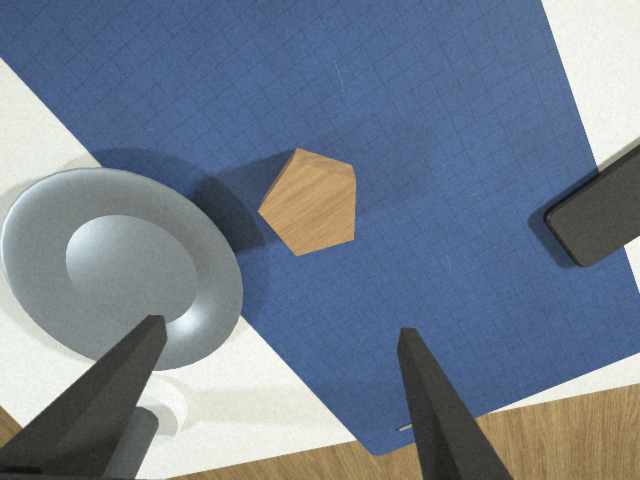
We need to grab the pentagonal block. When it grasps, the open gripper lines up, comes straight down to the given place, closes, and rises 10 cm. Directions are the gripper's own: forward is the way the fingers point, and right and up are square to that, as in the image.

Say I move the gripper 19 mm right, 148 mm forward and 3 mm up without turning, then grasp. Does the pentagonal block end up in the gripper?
No.

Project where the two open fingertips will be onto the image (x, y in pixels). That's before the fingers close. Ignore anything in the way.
[267, 197] and [386, 204]
